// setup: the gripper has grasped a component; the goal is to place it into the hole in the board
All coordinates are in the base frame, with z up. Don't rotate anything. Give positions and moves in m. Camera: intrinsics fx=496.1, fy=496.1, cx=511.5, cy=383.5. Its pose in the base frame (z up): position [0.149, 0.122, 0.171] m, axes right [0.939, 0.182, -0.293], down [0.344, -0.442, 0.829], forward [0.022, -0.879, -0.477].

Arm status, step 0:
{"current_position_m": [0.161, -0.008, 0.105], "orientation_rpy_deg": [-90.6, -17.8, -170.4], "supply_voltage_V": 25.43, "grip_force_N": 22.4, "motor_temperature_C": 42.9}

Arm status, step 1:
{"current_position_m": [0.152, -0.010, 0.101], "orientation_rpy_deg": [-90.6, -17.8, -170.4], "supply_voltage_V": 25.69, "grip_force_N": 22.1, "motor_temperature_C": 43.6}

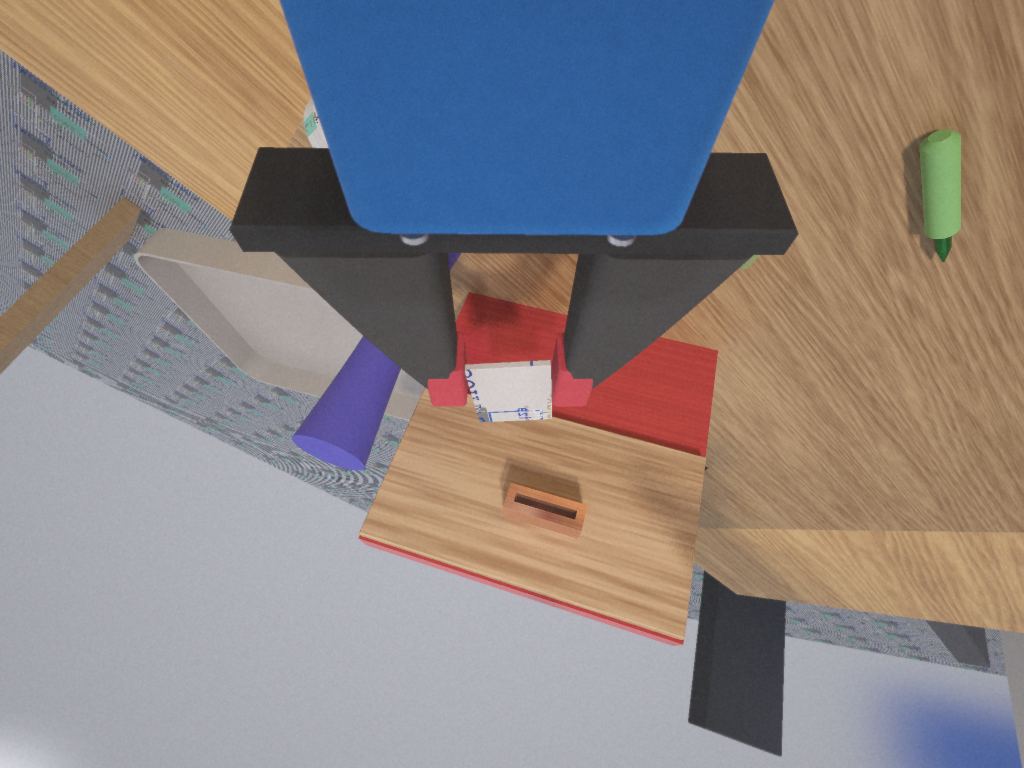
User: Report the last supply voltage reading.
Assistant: 25.69 V
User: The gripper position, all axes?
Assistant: [0.152, -0.010, 0.101]
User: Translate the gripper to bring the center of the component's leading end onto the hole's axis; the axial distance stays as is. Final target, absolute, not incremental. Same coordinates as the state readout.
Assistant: [0.167, -0.007, 0.112]
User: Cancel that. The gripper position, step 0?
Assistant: [0.161, -0.008, 0.105]
